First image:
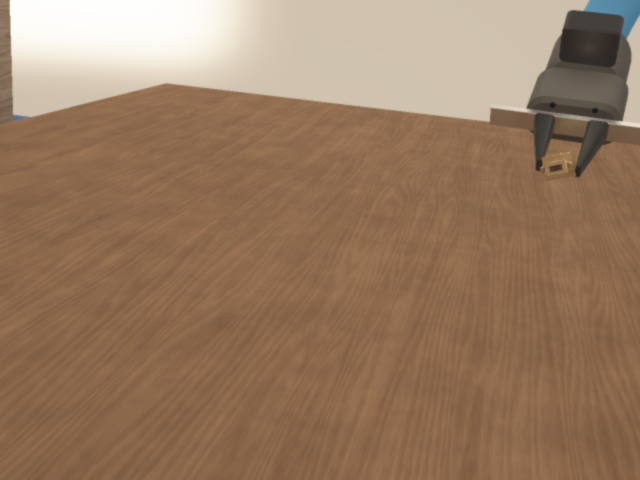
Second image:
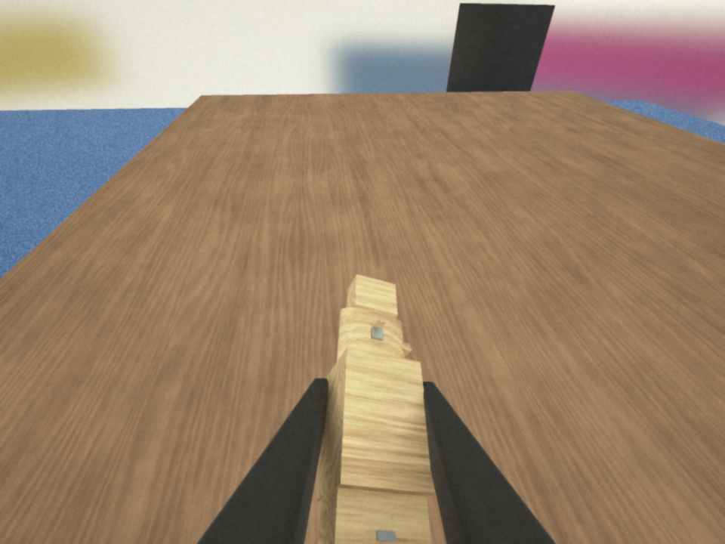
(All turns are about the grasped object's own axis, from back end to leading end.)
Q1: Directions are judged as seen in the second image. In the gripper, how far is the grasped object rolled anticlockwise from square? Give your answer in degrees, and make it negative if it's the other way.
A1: -20
